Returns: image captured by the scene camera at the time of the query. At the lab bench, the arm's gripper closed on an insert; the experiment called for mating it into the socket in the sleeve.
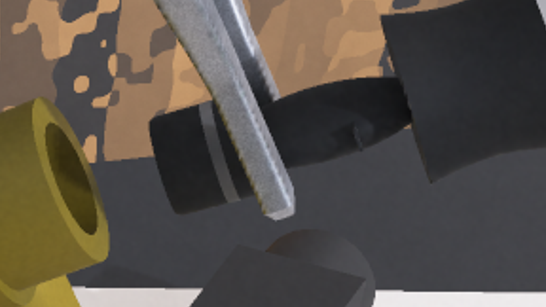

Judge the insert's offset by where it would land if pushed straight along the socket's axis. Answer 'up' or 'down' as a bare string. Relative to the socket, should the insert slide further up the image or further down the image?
up
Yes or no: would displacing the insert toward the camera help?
Yes
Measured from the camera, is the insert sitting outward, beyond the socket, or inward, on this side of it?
Outward
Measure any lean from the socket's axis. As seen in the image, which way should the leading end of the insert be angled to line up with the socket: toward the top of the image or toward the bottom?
bottom
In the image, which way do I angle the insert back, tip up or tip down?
Tip down
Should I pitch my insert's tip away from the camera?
Yes.
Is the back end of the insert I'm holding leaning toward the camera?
No.
